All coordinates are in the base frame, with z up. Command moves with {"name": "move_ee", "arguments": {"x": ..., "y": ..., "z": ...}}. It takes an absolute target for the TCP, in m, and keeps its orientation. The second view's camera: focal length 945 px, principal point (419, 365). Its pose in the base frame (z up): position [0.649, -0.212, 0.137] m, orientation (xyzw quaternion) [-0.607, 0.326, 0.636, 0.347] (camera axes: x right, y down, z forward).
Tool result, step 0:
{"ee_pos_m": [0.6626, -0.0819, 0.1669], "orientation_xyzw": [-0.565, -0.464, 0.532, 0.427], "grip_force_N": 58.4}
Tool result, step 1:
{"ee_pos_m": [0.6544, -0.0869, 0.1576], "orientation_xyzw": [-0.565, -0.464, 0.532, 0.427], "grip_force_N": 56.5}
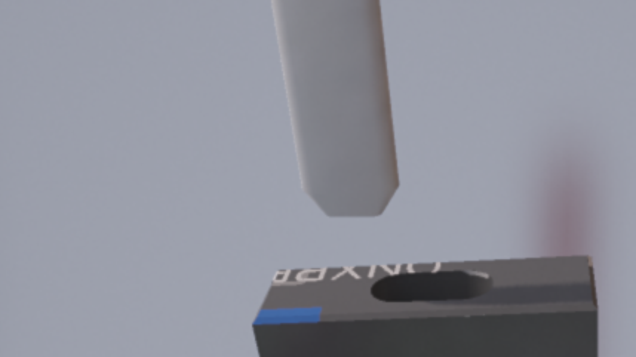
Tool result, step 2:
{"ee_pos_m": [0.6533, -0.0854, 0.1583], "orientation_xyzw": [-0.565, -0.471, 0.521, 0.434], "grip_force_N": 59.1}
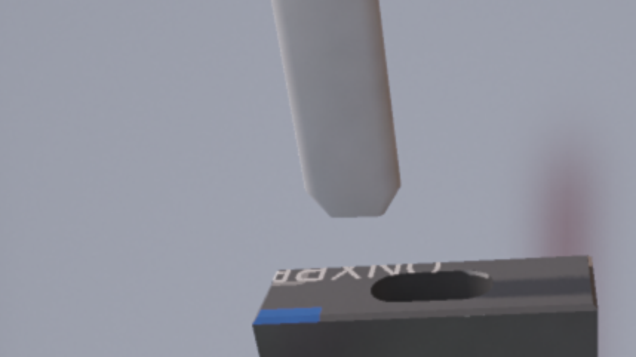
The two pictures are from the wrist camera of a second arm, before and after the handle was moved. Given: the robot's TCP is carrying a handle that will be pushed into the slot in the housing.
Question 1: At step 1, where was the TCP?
[0.6544, -0.0869, 0.1576]
